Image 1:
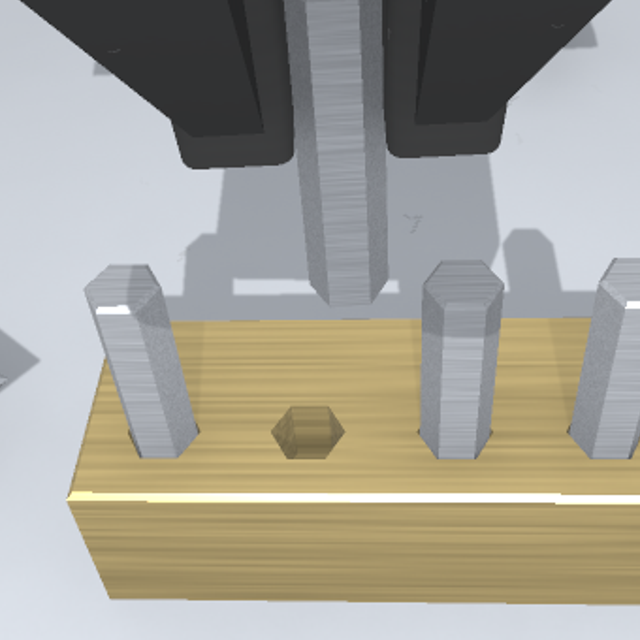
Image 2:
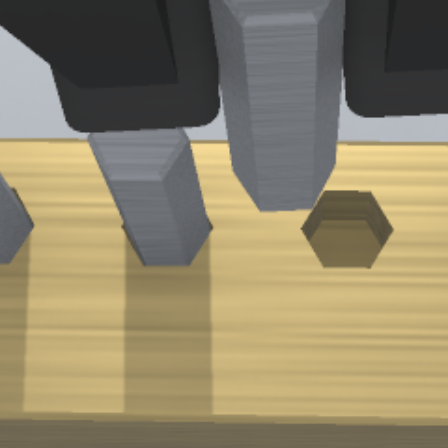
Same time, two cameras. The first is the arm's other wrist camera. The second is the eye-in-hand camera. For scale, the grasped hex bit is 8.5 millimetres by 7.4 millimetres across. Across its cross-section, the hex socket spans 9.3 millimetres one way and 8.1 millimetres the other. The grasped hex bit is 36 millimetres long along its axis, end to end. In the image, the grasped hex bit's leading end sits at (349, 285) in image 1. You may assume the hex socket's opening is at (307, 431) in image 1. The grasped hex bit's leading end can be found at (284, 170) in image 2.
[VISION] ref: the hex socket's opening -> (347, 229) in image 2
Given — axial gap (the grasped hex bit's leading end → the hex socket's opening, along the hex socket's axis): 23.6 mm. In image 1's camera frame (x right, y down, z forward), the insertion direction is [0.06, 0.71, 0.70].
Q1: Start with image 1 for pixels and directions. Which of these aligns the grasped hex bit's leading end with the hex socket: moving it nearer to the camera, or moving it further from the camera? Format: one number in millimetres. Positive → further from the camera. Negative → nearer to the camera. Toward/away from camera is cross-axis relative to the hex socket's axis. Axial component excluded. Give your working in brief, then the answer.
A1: Image 1: leading end at (349, 285), hex socket at (307, 431)
Image 2: leading end at (284, 170), hex socket at (347, 229)
Let g be the gap along the axis, d the offset away from image 1's camera, and s the offset to the right in image 1
s ≈ 6.2 mm
In image 1 it looks 15.0 mm out along the axis: 0.6 g + 0.8 d - 0.03 s = 15.0
In image 2 it looks 4.2 mm out along the axis: 0.29 g - 0.93 d - 0.21 s = 4.2
Solving: g = 23.4 mm, d = 1.4 mm
Answer: -1.4
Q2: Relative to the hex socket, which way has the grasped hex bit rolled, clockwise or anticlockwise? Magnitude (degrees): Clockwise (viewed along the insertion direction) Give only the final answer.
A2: 4° anticlockwise
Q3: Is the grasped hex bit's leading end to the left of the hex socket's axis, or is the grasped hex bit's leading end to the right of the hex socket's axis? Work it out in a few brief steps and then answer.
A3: Leading end at (349, 285), hex socket at (307, 431)
Gap along the axis ≈ 23.6 mm
Pushed straight in, it lands at (357, 418)
Its miss has a component of 50.1 px to the right
Scale that way ≈ 8.04 px/mm
Offset = 50.1 / 8.04 = 6.2 mm
Answer: right
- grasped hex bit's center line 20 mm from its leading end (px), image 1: (340, 134)
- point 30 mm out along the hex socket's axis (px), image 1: (287, 255)
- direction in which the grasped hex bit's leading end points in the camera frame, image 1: [0.06, 0.71, 0.70]
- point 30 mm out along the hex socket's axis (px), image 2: (360, 120)
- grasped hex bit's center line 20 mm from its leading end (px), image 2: (280, 75)
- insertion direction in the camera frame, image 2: [0.02, 0.24, 0.97]
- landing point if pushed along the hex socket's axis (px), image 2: (286, 247)
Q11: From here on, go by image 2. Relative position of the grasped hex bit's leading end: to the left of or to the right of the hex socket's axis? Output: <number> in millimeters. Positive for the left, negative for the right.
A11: +6.0
